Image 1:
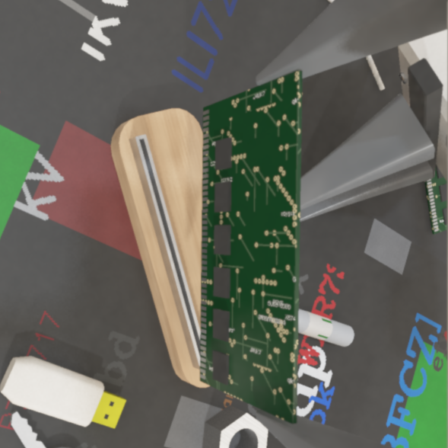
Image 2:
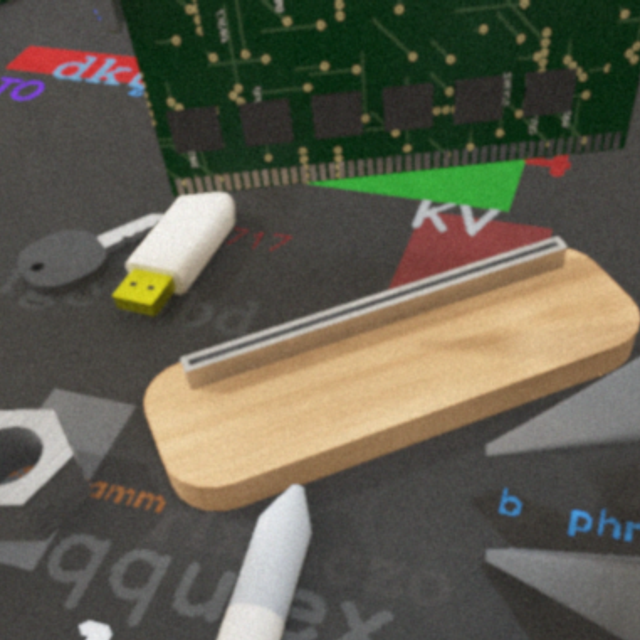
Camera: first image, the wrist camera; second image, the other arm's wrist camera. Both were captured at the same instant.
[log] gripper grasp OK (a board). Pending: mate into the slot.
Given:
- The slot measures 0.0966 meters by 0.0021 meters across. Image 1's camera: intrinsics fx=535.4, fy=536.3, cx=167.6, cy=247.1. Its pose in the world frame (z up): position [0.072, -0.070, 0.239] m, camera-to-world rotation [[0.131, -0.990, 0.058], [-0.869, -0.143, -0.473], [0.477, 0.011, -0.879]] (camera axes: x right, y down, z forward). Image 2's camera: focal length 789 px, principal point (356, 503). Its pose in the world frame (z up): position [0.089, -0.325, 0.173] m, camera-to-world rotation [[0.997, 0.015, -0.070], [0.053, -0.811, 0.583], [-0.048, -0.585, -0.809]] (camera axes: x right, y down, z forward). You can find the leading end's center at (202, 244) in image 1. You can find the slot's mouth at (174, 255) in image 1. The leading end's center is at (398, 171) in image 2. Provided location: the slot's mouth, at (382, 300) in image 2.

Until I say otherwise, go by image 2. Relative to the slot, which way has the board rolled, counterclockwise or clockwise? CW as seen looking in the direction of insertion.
Clockwise

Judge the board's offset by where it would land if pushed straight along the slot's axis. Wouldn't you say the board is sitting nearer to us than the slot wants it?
No

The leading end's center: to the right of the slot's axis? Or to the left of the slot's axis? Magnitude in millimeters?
4.1 mm right

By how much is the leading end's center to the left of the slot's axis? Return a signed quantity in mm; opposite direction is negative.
-4.1

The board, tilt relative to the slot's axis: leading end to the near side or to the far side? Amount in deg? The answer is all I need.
0°

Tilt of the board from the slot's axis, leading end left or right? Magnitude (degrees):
1° right
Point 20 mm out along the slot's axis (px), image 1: (200, 257)
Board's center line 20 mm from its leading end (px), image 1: (235, 246)
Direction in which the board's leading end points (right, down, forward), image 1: [-0.47, -0.02, 0.88]
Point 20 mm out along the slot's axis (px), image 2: (380, 227)
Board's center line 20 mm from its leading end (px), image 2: (397, 74)
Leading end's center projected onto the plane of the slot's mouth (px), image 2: (399, 284)
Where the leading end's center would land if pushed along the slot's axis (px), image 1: (163, 244)

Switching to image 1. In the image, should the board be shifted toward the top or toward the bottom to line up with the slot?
Toward the bottom
